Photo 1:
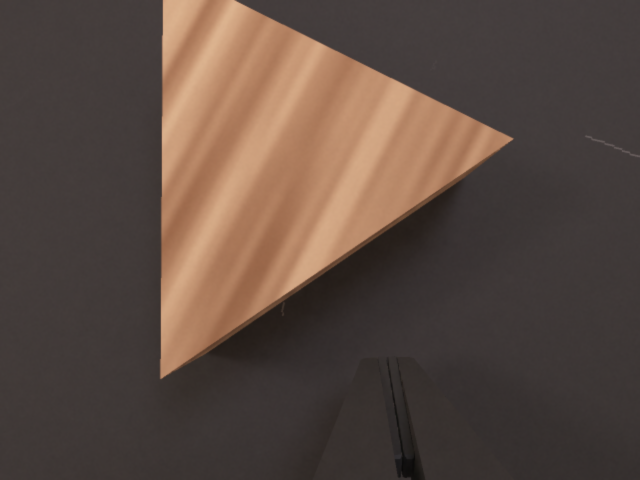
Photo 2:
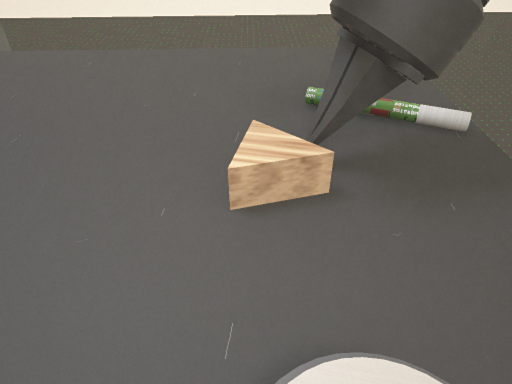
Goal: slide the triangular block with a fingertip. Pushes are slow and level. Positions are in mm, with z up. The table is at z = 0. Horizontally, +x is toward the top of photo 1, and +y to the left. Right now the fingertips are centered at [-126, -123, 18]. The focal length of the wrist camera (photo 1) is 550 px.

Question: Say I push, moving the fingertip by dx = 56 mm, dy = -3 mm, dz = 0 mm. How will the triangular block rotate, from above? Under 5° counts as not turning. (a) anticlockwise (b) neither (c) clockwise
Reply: a
